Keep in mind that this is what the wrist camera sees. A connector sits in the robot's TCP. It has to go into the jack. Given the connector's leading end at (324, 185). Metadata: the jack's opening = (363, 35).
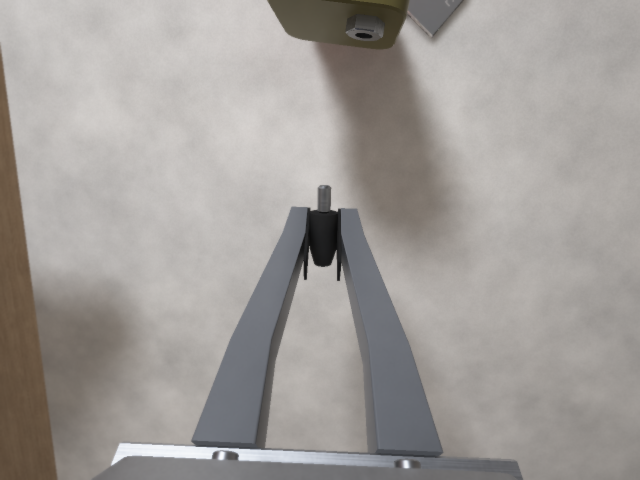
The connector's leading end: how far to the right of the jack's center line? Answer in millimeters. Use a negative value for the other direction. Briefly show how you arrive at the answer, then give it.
Tip at (324, 185), jack at (363, 35)
Gap along the axis ≈ 53.2 mm
Pushed straight in, it lands at (346, 35)
Its miss has a component of 17.5 px to the left
Scale that way ≈ 2.87 px/mm
Offset = 17.5 / 2.87 = 6.1 mm
Answer: -6.1
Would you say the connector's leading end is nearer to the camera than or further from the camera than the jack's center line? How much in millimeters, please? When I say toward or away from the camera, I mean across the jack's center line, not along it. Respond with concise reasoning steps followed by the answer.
Tip at (324, 185), jack at (363, 35)
Gap along the axis ≈ 53.2 mm
Pushed straight in, it lands at (346, 35)
Its miss has a component of 1.9 px further from the camera
Scale that way ≈ 0.89 px/mm
Offset = 1.9 / 0.89 = 2.1 mm
Answer: further, 2.1 mm
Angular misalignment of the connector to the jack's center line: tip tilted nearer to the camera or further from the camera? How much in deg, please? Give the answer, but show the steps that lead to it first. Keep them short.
If it were straight, the connector would be seen about 98° from end-on
It's seen about 98° from end-on
Its rear end leans 98 - 98 = 0°
Answer: 0°
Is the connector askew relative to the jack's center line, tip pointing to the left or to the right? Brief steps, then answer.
Tip at (324, 185)
30 mm back along its center line: (322, 255)
If it were straight, that would be at (314, 255)
The difference has a component of 8.4 px to the right
At about 2.33 px/mm, that's 8.4 / 2.33 = 3.6 mm
Its rear end leans asin(3.6 / 30) = 7° that way, so its tip points to the left
Answer: left
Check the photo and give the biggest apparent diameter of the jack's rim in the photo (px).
17 px
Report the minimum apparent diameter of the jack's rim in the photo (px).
5 px
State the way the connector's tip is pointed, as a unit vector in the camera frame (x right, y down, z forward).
[0.01, -0.95, -0.31]
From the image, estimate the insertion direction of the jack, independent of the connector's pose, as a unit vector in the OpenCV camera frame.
[0.14, -0.94, -0.30]
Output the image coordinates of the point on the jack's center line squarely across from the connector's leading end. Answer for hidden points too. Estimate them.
(339, 188)
